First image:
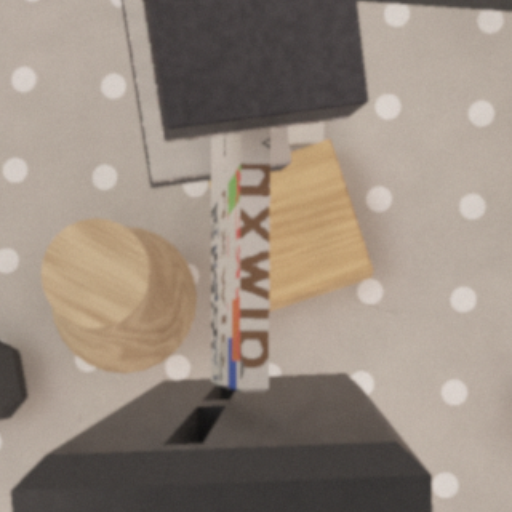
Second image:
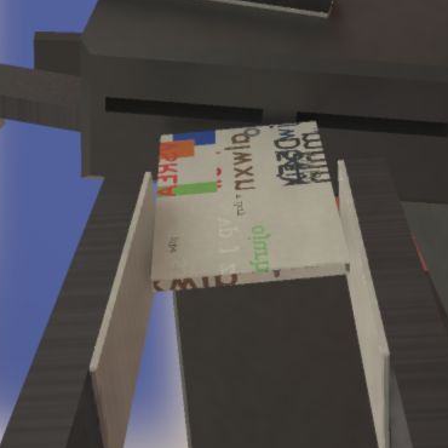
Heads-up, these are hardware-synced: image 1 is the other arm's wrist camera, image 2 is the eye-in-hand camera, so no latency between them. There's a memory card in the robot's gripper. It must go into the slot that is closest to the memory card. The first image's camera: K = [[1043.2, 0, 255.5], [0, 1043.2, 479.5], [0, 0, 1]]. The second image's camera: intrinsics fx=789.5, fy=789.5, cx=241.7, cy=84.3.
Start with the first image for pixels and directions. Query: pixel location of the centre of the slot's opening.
(199, 422)
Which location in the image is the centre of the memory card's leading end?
(235, 387)
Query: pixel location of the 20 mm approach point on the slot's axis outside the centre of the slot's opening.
(185, 145)
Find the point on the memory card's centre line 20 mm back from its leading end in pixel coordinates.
(236, 138)
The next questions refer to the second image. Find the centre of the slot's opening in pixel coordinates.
(184, 110)
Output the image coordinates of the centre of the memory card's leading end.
(238, 133)
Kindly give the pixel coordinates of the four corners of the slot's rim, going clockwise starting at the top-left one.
(105, 96), (263, 108), (261, 123), (105, 111)
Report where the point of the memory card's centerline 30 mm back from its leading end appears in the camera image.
(250, 266)
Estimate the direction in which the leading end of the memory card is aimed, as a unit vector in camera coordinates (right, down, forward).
[-0.05, -0.49, 0.87]
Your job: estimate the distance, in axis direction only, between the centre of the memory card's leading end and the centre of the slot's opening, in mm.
2 mm
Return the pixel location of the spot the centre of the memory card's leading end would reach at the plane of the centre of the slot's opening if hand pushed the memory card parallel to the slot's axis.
(238, 127)
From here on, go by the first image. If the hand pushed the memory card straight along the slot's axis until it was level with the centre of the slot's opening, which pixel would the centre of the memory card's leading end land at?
(237, 409)
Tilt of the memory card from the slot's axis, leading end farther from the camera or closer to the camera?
closer
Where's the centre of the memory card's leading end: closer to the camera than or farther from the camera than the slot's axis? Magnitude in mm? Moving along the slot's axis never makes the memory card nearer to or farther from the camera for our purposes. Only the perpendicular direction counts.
farther, 9 mm
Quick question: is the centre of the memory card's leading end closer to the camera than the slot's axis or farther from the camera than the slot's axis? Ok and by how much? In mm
farther, 9 mm
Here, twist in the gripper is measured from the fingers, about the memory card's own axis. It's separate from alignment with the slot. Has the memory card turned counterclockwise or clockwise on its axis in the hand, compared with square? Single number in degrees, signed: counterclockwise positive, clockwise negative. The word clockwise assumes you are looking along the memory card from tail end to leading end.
0
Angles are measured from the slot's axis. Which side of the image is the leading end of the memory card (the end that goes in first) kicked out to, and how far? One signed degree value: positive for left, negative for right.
3°
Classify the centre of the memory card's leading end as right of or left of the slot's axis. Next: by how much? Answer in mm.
right, 3 mm
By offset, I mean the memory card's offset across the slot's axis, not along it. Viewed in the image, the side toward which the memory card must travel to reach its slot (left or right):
Left
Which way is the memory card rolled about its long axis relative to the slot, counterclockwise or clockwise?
counterclockwise
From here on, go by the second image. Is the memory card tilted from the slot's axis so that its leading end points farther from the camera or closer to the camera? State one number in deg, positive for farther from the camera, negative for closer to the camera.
-3
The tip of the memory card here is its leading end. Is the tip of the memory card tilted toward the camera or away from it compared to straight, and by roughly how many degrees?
Toward the camera, 3°
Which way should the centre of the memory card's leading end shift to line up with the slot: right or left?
left
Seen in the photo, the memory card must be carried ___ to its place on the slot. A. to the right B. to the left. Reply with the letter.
B
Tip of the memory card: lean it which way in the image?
Right
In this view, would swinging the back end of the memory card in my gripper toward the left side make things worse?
No
